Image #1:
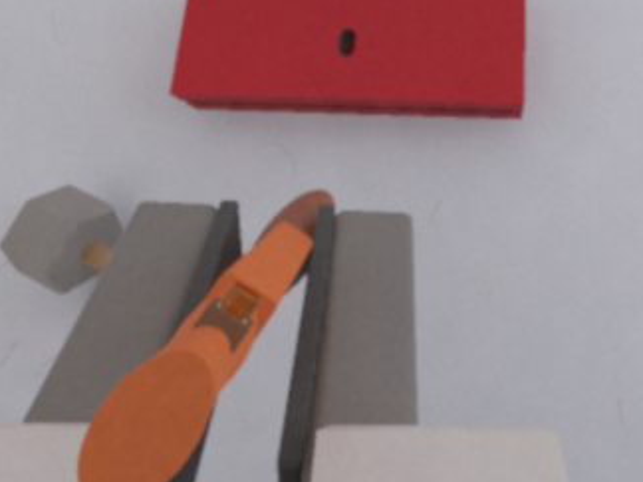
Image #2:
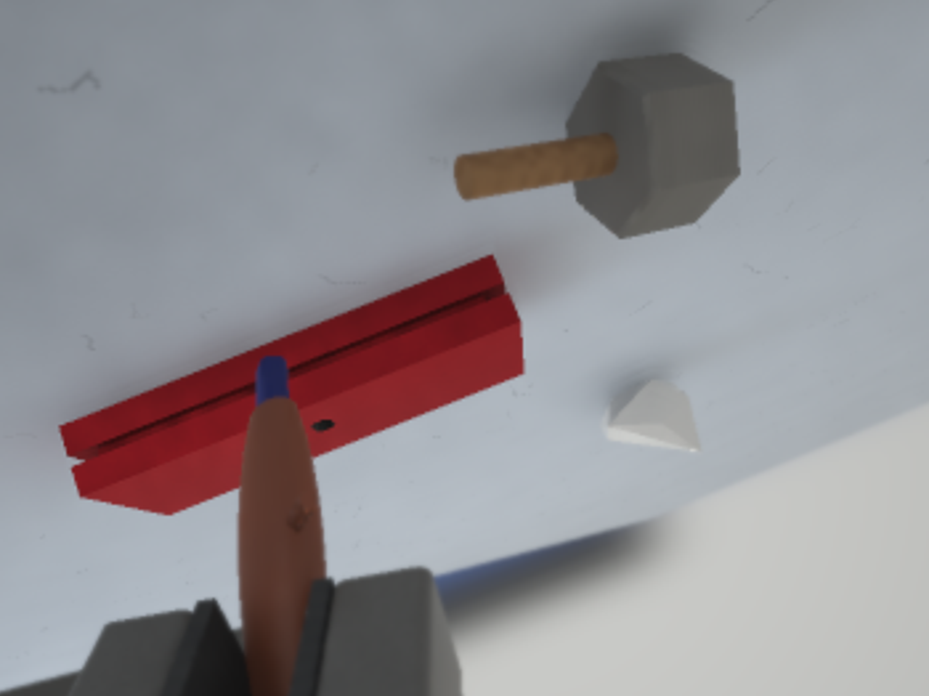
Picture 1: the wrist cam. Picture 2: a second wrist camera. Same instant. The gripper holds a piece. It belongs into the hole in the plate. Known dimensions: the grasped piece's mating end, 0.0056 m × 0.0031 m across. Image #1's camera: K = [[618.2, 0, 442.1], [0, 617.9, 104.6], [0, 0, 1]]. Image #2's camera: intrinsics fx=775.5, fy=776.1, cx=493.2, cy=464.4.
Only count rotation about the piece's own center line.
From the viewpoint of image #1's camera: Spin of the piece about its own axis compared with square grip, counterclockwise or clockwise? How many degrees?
Clockwise, 31 degrees
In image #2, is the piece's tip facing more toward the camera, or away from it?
Away
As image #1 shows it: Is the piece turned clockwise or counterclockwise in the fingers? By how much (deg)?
Clockwise, 31 degrees
